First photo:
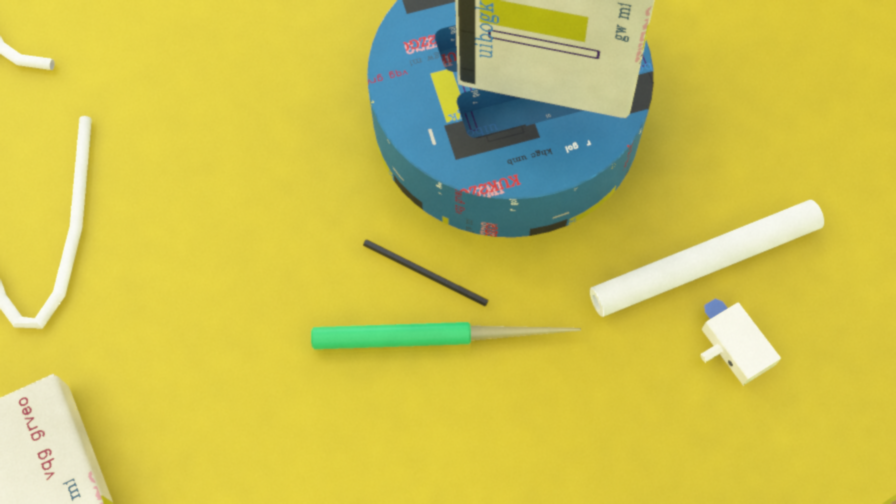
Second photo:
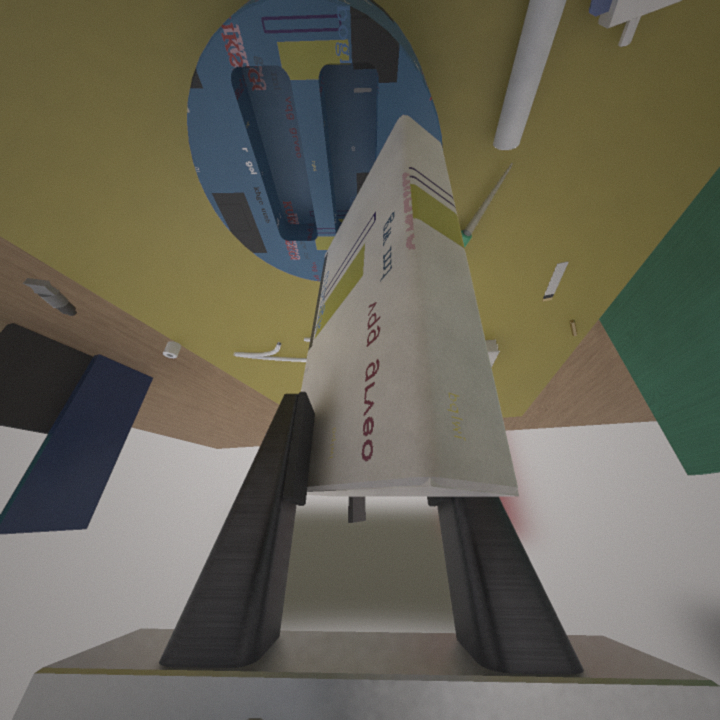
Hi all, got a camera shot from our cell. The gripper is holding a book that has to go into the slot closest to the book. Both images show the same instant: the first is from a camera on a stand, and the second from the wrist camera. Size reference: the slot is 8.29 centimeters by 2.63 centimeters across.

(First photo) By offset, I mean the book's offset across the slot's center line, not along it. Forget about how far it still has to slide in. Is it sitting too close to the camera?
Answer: Yes
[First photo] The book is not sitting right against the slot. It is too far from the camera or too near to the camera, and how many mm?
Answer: Too near to the camera, by 11.4 mm.
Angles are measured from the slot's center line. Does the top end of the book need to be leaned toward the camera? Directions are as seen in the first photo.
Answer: Yes
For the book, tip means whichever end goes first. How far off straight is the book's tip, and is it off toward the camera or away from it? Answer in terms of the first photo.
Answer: 2°, toward the camera
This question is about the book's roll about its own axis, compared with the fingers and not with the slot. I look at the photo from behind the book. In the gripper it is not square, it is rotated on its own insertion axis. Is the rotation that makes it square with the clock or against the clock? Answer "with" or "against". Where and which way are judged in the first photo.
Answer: against
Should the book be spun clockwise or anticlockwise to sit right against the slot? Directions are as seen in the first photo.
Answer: anticlockwise
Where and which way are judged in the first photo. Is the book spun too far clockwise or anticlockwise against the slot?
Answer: clockwise
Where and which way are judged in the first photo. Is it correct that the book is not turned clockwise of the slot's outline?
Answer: No
